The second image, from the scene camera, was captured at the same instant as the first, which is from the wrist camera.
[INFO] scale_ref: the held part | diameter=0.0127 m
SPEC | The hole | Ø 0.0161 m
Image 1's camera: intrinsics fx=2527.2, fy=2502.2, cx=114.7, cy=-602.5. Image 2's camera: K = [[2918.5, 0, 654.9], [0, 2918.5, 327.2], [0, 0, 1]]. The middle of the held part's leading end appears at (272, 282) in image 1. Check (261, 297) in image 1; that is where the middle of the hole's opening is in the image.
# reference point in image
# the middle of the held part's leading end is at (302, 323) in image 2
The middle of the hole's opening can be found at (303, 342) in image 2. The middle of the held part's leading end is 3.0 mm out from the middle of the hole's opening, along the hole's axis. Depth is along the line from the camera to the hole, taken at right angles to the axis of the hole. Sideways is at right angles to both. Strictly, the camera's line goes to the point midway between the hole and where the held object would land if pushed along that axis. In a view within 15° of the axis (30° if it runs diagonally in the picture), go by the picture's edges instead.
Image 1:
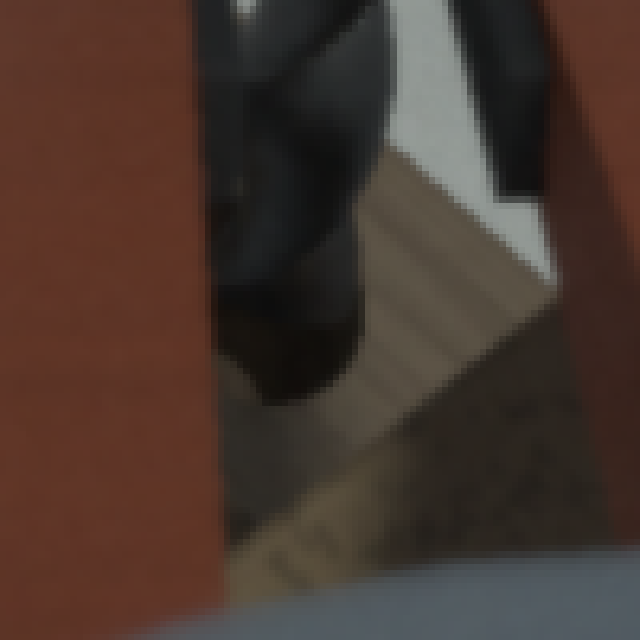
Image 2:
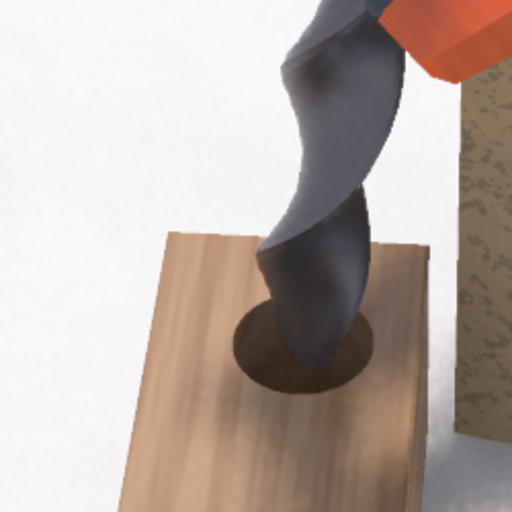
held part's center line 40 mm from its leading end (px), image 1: (302, 37)
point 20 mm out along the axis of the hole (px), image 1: (327, 188)
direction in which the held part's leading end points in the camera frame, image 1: [0.00, 0.65, 0.76]
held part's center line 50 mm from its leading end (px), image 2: (348, 33)
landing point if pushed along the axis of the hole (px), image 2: (303, 341)
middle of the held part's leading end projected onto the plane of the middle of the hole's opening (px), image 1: (263, 298)

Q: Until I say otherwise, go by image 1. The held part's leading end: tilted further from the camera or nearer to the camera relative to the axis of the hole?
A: further

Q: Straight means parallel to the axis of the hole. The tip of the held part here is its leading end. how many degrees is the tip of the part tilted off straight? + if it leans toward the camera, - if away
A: -6°

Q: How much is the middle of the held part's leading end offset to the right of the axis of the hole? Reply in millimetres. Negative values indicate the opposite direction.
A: 0.1

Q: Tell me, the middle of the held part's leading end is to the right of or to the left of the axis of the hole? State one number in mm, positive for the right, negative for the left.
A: 0.1

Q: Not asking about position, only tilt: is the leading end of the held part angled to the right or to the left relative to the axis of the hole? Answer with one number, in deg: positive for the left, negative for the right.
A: -9

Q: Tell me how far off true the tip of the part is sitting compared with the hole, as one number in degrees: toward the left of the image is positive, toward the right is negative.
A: -9°
